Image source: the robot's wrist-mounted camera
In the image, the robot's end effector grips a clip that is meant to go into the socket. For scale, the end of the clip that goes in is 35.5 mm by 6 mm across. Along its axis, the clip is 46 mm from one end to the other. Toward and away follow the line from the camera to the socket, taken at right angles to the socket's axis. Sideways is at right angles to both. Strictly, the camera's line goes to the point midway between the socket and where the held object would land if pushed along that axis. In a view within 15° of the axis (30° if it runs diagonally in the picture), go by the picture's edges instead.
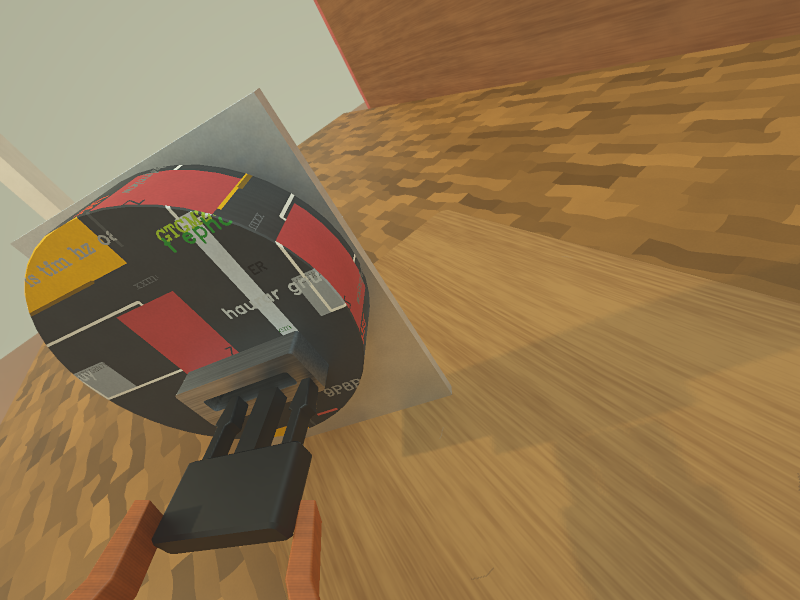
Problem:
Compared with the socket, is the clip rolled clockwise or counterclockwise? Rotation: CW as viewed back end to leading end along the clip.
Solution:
clockwise
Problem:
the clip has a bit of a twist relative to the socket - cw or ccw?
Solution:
cw
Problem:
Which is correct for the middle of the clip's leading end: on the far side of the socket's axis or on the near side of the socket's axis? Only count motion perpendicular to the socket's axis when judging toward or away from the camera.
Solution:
near side
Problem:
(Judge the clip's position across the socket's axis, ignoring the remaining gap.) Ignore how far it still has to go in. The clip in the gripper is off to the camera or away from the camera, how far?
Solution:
To the camera, 4.6 mm.
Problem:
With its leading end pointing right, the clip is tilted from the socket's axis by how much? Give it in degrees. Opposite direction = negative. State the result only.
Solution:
+3
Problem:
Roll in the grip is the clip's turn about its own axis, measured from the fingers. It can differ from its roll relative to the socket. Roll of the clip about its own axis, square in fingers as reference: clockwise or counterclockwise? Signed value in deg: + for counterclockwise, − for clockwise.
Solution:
+23
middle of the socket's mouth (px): (249, 392)
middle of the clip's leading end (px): (274, 393)
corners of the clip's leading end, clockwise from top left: (230, 397), (309, 377), (319, 388), (241, 407)
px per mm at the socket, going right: 3.1
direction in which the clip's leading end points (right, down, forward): [0.05, -0.62, 0.78]
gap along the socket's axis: 1.0 mm
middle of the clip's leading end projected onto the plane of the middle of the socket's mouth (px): (274, 390)
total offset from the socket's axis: 9.0 mm
